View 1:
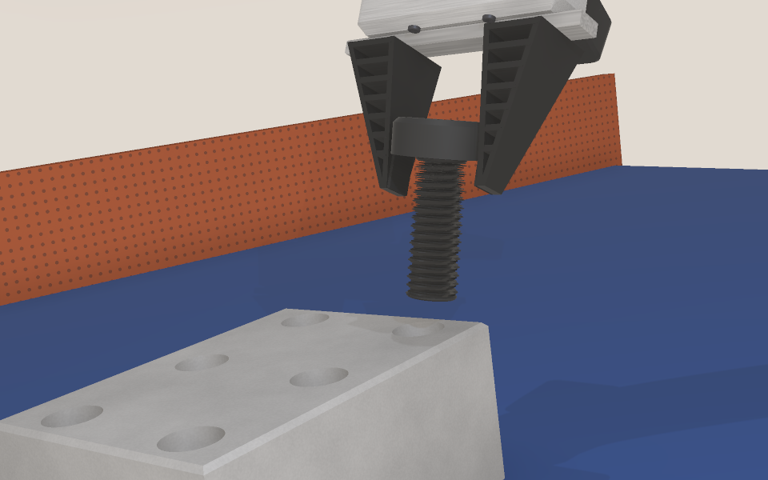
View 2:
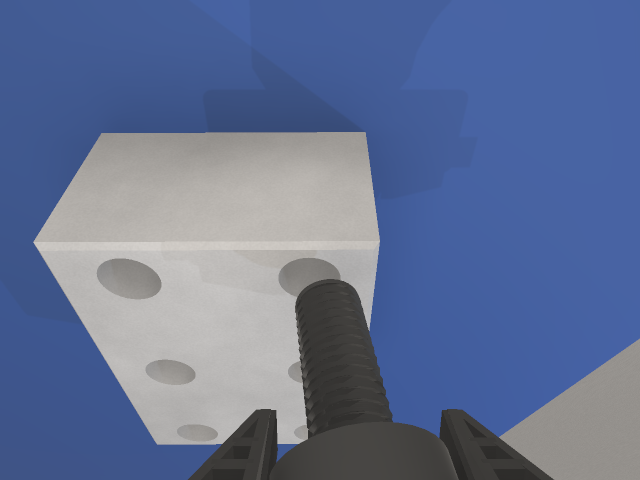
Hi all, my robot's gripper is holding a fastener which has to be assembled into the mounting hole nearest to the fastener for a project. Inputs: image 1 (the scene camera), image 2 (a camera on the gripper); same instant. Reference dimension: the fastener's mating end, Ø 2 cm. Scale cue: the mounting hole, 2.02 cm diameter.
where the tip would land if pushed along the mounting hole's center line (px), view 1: (435, 327)
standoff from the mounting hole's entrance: 12.0 mm
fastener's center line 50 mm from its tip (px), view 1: (441, 165)
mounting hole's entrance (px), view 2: (309, 279)
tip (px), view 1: (431, 297)
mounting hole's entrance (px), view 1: (418, 329)
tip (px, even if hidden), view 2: (327, 302)
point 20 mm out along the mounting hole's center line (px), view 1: (412, 278)
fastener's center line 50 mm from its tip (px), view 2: (357, 462)
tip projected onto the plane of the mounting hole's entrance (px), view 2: (326, 272)

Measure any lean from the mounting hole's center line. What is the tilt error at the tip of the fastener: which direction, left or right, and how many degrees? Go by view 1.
Left, 11°

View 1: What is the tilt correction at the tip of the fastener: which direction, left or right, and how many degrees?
Right, 11°

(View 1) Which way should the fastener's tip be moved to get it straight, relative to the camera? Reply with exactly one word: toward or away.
away

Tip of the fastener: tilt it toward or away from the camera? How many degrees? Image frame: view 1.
Away, 3°

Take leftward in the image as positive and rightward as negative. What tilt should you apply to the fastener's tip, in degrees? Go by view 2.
-7°

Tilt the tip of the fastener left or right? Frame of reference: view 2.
Right

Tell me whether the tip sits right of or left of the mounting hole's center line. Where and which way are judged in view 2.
right
